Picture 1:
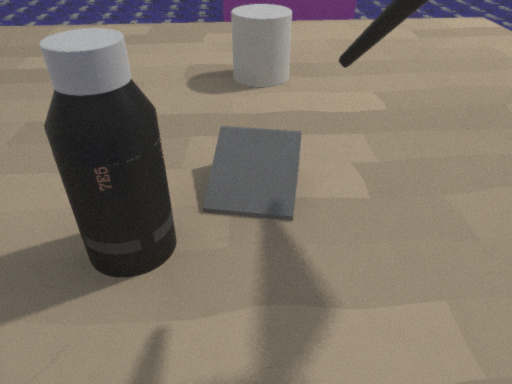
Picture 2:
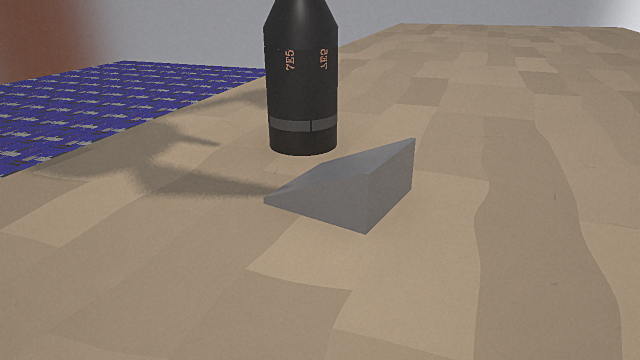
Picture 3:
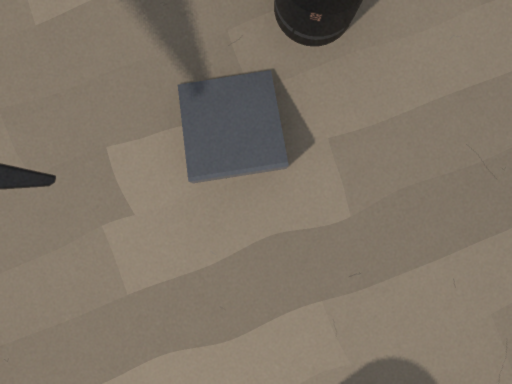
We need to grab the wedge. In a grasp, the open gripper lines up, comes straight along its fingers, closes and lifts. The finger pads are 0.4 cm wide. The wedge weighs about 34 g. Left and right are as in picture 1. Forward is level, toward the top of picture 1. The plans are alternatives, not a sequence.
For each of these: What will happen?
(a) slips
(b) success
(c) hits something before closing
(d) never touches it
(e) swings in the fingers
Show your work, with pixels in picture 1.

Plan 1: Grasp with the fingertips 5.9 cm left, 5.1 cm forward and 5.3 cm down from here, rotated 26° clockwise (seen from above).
Open fingertips: [180, 119] and [293, 89]
Their height above the table: 4.1 cm
Way in: clear.
Between the pads: nothing. They close 2.2 cm to the side of it.
Answer: d

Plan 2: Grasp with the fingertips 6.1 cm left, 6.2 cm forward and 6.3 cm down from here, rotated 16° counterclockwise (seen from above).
Open fingertips: [217, 140] and [254, 87]
Their height above the table: 3.2 cm
Way in: clear.
Between the pads: nothing. They close 0.6 cm short of it.
Answer: d
